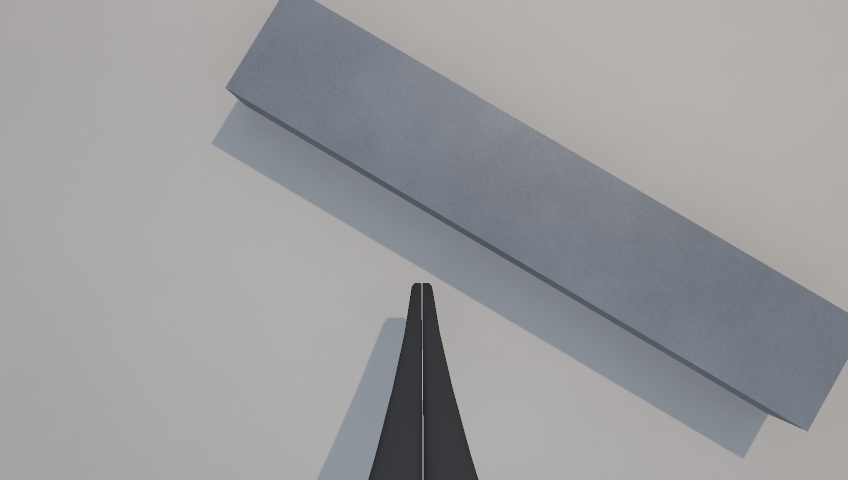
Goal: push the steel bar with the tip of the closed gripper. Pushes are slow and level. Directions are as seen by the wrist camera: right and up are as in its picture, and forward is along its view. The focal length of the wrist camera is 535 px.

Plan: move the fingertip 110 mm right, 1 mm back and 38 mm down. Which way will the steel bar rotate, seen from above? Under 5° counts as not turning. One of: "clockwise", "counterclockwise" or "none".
none

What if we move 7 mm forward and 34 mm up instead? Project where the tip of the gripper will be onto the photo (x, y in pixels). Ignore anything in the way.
(422, 166)
